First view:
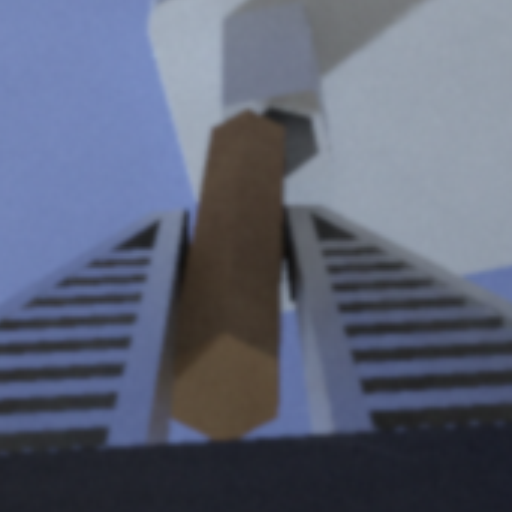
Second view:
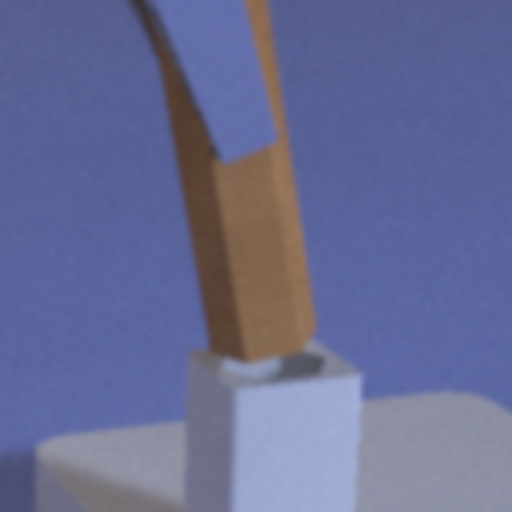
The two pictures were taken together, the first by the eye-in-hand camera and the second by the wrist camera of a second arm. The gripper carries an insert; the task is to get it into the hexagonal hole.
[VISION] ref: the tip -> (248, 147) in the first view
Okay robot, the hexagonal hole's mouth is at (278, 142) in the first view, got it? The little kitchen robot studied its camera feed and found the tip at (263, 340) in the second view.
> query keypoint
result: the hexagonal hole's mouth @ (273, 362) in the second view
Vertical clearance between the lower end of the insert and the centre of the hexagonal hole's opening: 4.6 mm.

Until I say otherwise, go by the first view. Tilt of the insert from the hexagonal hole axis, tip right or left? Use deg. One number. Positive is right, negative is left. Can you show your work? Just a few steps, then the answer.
Tip at (248, 147)
50 mm back along its center line: (230, 330)
If it were straight, that would be at (256, 402)
The difference has a component of 21.8 px left
At about 8.62 px/mm, that's 21.8 / 8.62 = 2.5 mm
Its tail end leans asin(2.5 / 50) = 3° that way, so its tip points right
So: 3
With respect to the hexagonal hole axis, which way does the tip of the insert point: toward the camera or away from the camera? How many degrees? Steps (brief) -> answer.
If it were straight, the insert would be seen about 36° from end-on
It's seen about 24° from end-on
Its tail end leans 36 - 24 = 12° toward the camera, so its tip points away from the camera
So: away, 12°
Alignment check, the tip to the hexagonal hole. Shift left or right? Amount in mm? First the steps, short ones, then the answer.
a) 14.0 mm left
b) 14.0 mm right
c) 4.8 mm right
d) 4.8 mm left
Tip at (248, 147), hexagonal hole at (278, 142)
Gap along the axis ≈ 4.6 mm
Pushed straight in, it lands at (247, 130)
Its miss has a component of 30.1 px left
Scale that way ≈ 6.21 px/mm
Offset = 30.1 / 6.21 = 4.8 mm
So: c
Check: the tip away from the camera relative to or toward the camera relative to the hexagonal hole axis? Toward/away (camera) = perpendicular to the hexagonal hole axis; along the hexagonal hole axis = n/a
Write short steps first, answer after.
The first view: tip at (248, 147), hexagonal hole at (278, 142)
The second view: tip at (263, 340), hexagonal hole at (273, 362)
Let g be the gap along the axis, d the offset away from the first view's camera, and s the offset to the right in the first view
s ≈ -4.8 mm
In the first view it looks 0.4 mm out along the axis: 0.58 g + 0.81 d + 0.02 s = 0.4
In the second view it looks 2.6 mm out along the axis: 0.95 g + 0.08 d + 0.31 s = 2.6
Solving: g = 4.5 mm, d = -2.6 mm
So: toward
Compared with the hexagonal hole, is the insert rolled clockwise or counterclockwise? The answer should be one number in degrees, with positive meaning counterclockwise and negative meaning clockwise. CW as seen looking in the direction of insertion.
-11
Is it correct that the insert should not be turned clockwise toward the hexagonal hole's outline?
Yes
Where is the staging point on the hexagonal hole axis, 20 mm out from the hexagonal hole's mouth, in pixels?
(284, 224)
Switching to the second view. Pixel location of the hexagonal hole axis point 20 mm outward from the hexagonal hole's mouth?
(279, 206)
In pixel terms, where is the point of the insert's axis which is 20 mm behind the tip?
(238, 186)
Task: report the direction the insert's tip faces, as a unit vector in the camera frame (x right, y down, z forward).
[0.19, 0.88, 0.43]
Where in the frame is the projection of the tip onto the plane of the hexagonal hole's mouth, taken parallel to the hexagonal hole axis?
(262, 376)
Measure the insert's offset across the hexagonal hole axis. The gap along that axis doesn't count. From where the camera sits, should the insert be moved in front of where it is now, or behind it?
behind
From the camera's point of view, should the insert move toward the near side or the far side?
Toward the far side.
